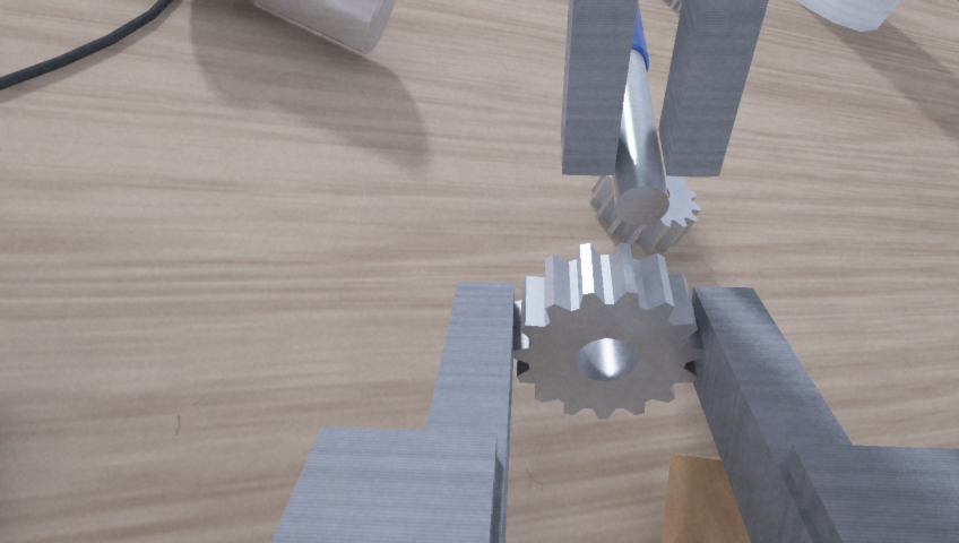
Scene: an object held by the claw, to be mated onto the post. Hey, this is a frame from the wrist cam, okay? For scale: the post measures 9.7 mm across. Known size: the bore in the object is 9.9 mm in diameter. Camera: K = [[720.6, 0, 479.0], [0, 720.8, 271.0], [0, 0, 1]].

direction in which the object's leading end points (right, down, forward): [0.06, -0.66, 0.75]
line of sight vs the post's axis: 43°

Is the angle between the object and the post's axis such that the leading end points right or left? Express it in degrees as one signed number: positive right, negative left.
-1

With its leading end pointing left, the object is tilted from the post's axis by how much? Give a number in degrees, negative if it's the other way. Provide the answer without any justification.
1

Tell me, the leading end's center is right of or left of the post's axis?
left

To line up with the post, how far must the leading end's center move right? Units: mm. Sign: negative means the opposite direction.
9

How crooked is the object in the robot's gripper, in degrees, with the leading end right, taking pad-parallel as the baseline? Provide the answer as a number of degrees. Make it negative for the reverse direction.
0

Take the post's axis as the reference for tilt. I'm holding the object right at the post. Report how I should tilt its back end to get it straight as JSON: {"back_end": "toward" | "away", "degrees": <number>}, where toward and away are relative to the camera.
{"back_end": "away", "degrees": 7}
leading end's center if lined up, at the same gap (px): (653, 288)
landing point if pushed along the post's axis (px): (596, 229)
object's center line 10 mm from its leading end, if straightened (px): (605, 358)
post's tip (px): (642, 206)

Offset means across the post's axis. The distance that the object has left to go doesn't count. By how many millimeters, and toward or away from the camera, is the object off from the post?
5 mm away from the camera.

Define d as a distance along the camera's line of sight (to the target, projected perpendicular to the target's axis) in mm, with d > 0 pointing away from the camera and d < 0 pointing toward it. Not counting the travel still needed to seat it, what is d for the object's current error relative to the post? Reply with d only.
5
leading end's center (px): (602, 310)
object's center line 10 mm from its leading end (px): (606, 354)
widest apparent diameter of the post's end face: 54 px
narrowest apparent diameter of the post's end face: 39 px
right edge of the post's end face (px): (669, 203)
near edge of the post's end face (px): (640, 186)
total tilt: 7°
